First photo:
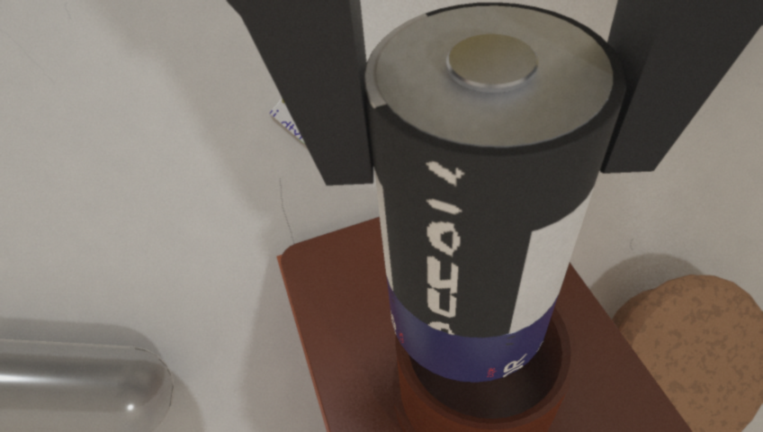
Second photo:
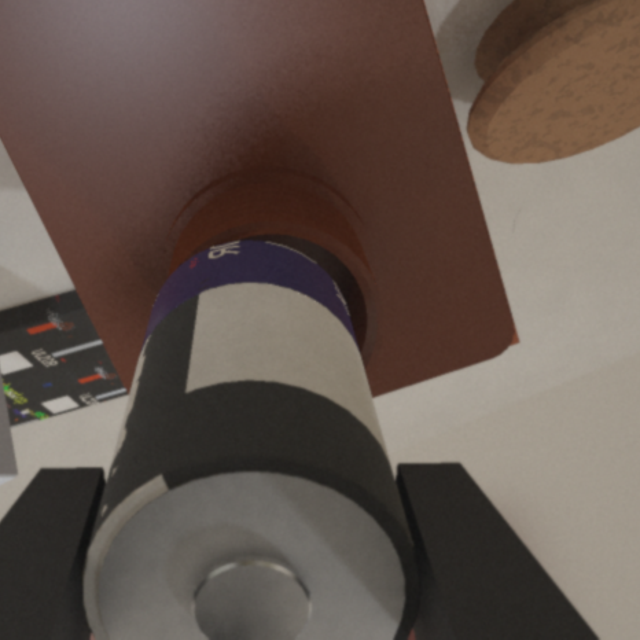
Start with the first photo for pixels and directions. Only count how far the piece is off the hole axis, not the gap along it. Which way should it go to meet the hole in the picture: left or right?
Right
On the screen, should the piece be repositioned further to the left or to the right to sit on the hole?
It should be repositioned further to the right.
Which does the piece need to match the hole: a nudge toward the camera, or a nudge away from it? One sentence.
It needs a nudge toward the camera.
